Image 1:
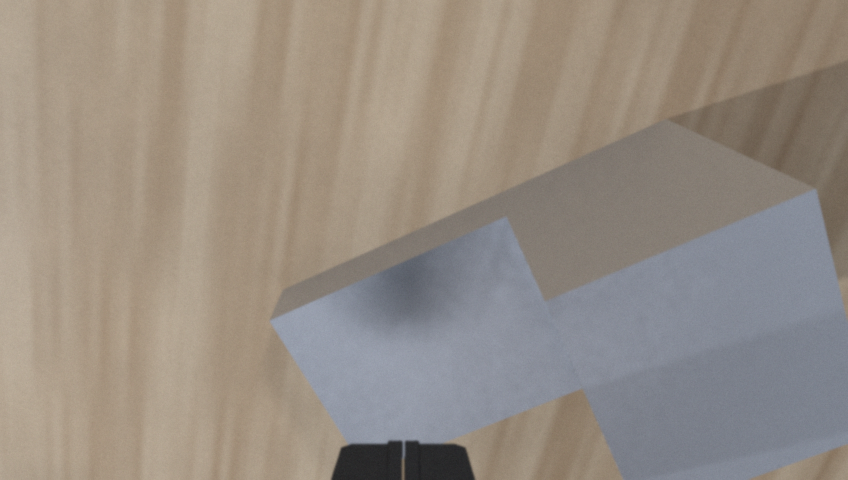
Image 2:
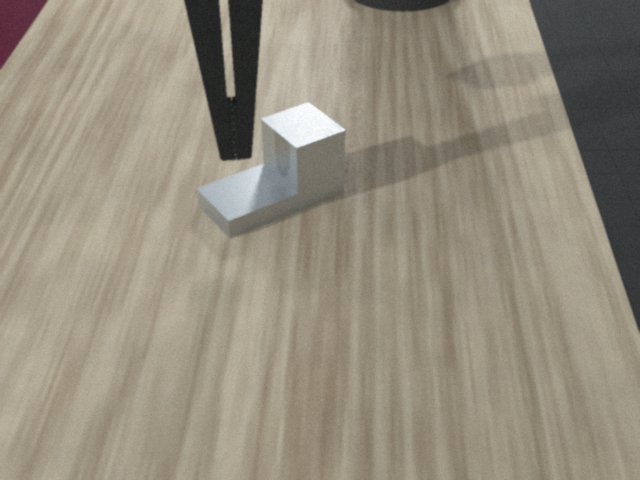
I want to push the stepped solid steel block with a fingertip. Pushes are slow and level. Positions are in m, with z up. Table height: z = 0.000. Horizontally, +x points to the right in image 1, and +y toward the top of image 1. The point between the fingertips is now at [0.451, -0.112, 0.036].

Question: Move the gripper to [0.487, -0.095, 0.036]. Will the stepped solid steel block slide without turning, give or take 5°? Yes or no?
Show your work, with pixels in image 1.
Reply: The push goes from [403, 464] to [683, 354].
In image 1, it goes mostly right.
The center of mass is at [582, 308]. Projected to the push's height, it's at [621, 379].
The push's line passes through the center of mass.
Pushing right, through the center of mass, slides it with almost no turn.
Answer: Yes

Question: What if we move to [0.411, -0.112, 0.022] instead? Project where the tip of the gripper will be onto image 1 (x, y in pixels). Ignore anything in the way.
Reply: [146, 405]
